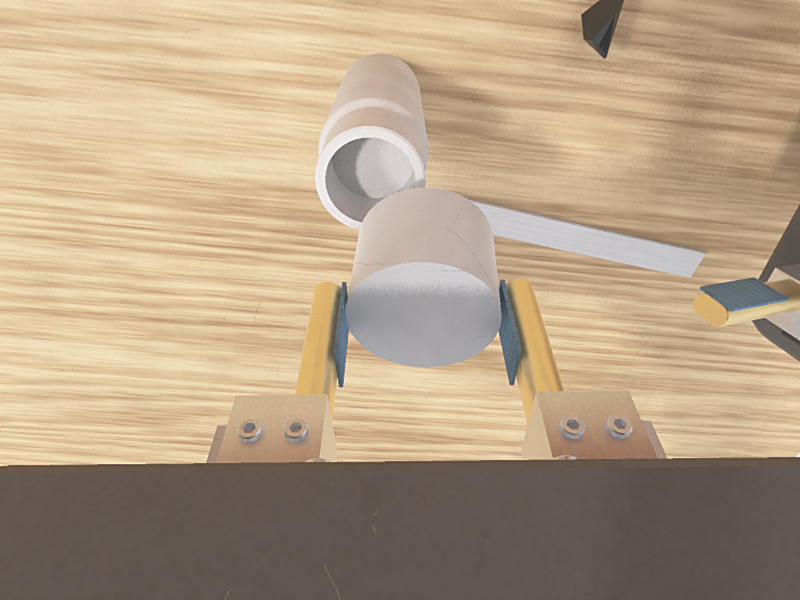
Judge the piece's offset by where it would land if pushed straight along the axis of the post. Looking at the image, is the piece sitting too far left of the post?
No
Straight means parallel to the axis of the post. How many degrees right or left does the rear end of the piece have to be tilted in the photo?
3.5° right.
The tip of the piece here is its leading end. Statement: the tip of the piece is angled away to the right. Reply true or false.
true
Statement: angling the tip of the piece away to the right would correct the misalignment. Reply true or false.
false
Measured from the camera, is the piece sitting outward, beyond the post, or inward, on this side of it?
Outward
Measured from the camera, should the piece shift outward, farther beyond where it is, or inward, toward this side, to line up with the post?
Inward
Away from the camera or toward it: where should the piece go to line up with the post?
Toward it
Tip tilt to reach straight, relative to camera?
11.1° away from the camera.
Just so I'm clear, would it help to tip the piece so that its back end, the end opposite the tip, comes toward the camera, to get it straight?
Yes
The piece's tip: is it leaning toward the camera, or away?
toward
